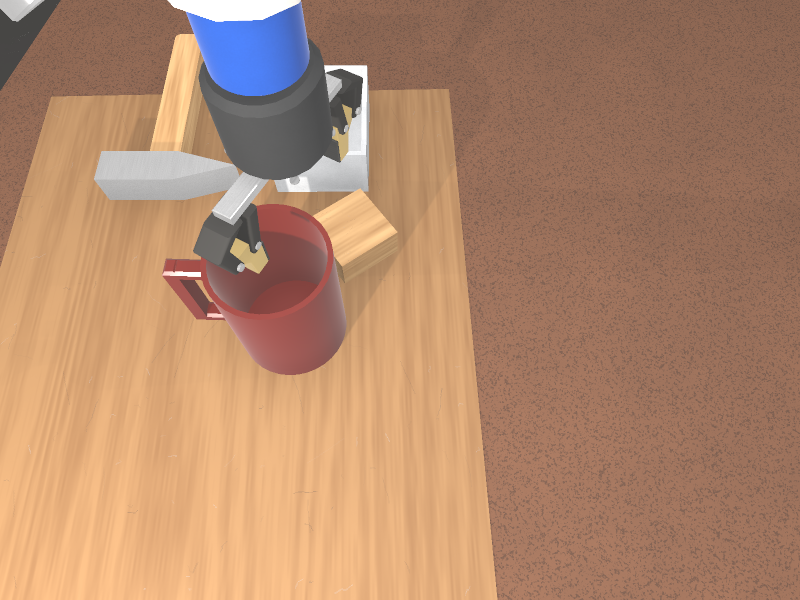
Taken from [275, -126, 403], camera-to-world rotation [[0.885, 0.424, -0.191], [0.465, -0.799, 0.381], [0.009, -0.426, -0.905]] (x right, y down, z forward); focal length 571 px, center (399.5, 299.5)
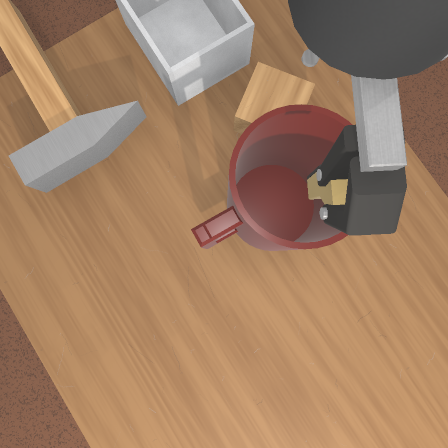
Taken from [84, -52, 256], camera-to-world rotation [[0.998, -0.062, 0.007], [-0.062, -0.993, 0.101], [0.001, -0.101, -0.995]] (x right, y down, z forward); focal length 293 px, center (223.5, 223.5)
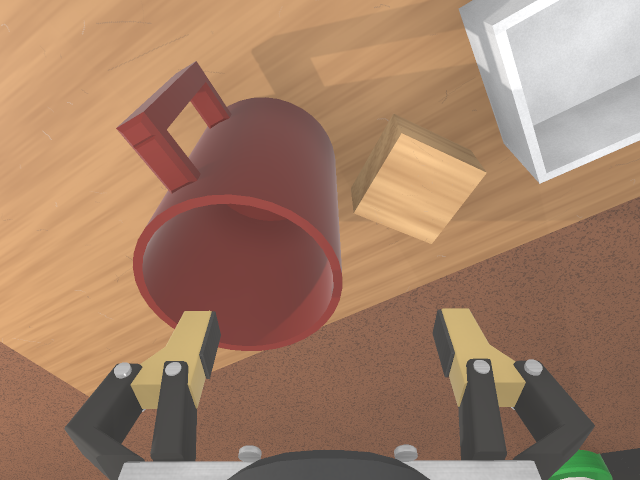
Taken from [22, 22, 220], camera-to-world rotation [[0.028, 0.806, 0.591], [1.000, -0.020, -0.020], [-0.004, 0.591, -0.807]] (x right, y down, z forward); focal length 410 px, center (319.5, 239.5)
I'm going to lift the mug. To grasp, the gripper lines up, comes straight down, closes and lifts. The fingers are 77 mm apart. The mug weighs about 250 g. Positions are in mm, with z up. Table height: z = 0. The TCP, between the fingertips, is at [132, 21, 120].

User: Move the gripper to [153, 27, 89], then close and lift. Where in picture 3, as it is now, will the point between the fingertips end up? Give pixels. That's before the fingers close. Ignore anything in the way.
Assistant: [339, 302]

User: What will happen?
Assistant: It's held firmly, and lifts cleanly.
